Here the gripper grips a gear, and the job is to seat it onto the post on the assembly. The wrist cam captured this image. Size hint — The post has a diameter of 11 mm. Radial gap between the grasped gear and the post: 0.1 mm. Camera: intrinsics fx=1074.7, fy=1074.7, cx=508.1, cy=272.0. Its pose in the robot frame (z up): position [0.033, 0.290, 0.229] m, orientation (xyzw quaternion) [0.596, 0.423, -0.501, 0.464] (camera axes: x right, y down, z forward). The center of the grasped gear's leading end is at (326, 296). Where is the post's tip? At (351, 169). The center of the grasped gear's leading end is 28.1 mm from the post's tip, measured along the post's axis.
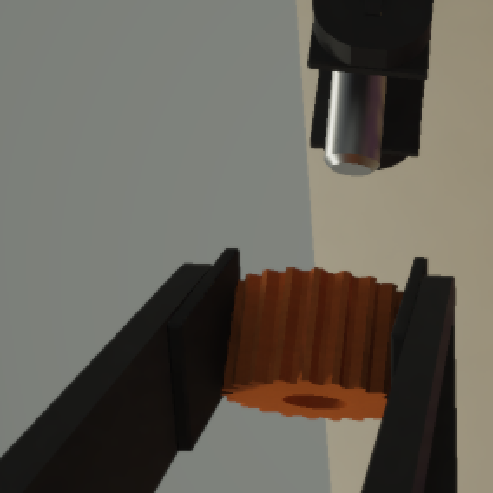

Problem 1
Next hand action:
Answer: Swing the gear's back end 7 deg away from the camera, pivoting on its leading end. Move the gear 2.4 mm right and 13.4 mm away from the camera. Then guide it straight on.

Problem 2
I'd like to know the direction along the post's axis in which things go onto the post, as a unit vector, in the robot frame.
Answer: [-0.98, 0.00, -0.19]

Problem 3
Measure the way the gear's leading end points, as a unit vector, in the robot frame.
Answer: [-0.97, -0.12, -0.19]

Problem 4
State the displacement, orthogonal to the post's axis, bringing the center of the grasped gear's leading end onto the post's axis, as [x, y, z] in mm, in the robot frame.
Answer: [0.1, -13.6, -0.6]

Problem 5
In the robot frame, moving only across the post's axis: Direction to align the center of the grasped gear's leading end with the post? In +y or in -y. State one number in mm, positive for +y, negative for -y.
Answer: -13.6

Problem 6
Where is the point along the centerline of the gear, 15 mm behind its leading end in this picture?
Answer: (317, 379)

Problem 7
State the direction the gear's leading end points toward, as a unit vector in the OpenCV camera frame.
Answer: [0.05, -0.94, 0.33]

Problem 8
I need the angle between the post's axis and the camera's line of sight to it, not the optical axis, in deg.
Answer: 73 deg

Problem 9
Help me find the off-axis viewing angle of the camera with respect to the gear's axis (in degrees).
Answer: 73 deg

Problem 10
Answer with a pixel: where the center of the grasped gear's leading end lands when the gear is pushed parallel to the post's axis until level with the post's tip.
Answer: (340, 146)
